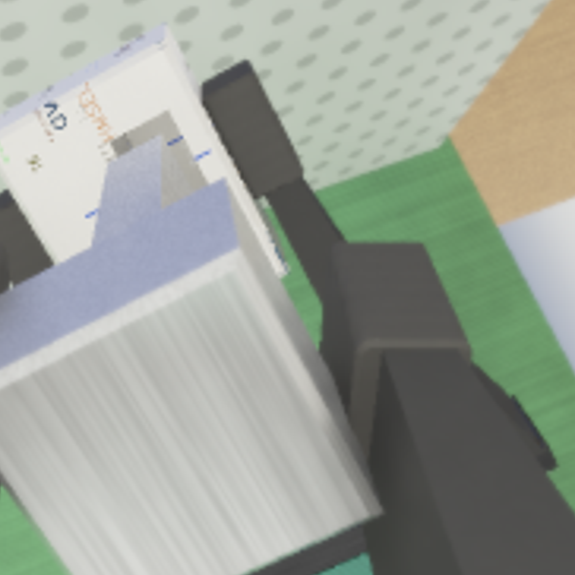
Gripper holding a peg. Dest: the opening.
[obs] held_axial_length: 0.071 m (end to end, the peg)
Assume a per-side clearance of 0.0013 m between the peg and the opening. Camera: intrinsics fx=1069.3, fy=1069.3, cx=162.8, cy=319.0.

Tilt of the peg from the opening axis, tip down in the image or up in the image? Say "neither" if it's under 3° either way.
neither
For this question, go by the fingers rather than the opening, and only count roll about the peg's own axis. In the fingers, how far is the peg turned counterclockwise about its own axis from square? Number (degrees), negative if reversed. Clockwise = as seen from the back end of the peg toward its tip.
+29
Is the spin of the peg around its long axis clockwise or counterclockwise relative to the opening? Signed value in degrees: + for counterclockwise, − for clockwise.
0
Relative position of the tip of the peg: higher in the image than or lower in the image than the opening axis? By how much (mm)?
Higher, 4.1 mm
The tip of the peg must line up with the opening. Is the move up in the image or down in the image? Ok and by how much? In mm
Down, 4.1 mm
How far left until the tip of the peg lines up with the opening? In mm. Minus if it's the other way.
-0.4
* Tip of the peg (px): [166, 205]
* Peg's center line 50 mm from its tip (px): [167, 351]
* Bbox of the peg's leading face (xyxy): [107, 133, 223, 273]
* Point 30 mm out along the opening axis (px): [168, 236]
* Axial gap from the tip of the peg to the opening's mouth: 28.6 mm
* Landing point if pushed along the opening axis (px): [166, 155]
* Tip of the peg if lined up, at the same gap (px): [168, 233]
